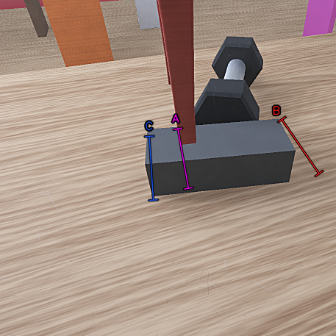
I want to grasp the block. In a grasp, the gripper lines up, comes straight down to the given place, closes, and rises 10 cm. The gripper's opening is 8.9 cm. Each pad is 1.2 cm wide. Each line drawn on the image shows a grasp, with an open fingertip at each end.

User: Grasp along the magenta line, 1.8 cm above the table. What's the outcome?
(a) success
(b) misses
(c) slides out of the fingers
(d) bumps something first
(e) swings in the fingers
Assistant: a
